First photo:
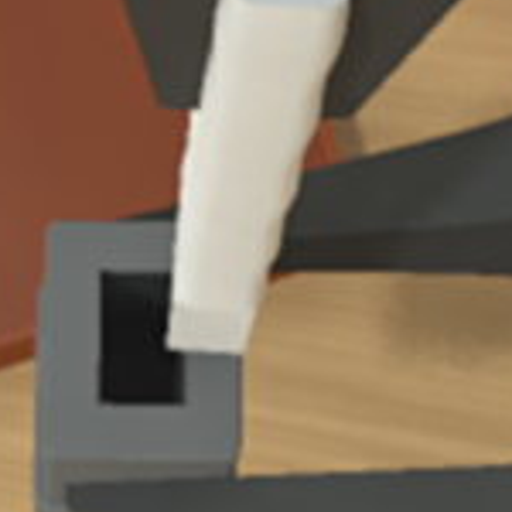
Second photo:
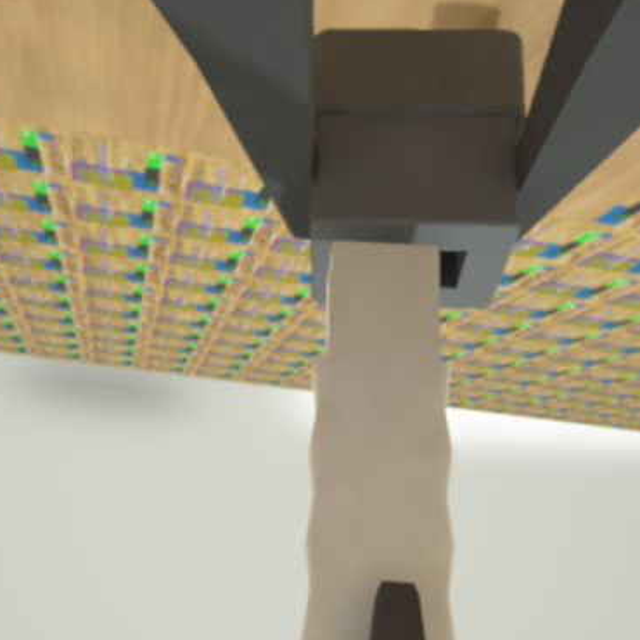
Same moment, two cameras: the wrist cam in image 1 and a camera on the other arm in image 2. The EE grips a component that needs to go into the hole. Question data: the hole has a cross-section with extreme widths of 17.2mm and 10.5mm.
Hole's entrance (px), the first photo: [142, 337]
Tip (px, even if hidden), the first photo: [209, 291]
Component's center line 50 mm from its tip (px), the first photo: [256, 76]
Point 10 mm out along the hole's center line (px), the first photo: [146, 305]
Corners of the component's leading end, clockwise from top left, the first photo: [178, 232], [247, 236], [240, 352], [170, 347]
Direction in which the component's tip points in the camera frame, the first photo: [0.04, 0.20, 0.98]
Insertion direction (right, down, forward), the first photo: [0.04, 0.22, 0.98]
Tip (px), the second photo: [381, 259]
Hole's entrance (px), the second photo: [407, 269]
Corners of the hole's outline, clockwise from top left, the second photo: [353, 247], [467, 251], [456, 288], [351, 285]
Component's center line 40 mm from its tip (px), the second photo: [378, 520]
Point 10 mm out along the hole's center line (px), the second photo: [406, 324]
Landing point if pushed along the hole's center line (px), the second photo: [381, 239]
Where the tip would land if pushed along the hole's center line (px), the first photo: [206, 303]
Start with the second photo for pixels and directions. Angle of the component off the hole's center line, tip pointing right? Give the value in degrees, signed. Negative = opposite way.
-1
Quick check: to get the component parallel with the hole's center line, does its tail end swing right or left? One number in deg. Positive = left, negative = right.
1
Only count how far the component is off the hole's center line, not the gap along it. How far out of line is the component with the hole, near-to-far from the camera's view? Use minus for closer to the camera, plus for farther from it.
-8.0 mm
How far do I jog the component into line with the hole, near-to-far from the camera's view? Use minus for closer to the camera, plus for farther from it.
+8.0 mm
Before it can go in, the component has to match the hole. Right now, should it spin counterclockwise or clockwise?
counterclockwise
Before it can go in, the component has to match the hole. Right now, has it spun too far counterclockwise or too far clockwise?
clockwise
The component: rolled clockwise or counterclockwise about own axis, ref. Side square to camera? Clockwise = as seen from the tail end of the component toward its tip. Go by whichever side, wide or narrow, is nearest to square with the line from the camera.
Clockwise
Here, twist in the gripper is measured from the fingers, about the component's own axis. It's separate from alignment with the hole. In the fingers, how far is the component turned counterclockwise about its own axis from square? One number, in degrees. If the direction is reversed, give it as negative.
0
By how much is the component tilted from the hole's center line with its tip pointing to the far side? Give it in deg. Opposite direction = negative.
0
